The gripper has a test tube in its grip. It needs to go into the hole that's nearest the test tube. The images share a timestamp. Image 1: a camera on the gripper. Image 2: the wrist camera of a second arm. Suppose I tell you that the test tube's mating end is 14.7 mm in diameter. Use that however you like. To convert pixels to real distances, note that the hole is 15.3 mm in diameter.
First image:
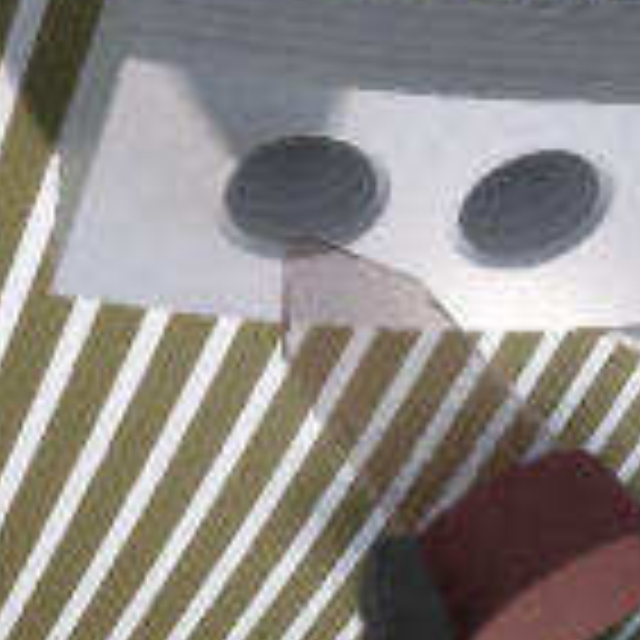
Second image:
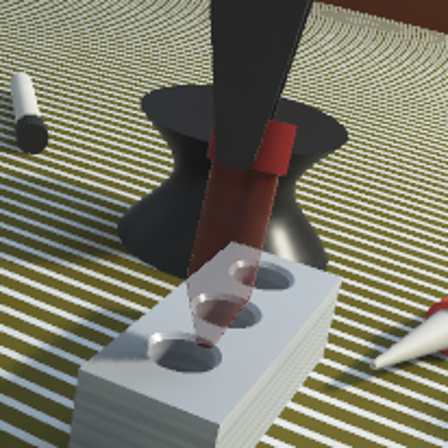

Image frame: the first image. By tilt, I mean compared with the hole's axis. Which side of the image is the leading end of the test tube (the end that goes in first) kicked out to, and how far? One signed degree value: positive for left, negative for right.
15°
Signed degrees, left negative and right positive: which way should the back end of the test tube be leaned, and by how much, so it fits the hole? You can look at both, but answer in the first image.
-15°
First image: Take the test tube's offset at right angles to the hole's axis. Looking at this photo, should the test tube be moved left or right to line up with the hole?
It should be moved right.
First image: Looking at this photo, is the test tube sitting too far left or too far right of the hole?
It's sitting too far left.
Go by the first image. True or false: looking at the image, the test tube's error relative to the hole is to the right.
False
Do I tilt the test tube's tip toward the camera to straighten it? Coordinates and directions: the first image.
No.
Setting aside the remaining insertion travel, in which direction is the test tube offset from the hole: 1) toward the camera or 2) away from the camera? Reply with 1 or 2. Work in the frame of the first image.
2
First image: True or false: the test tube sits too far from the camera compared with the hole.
True
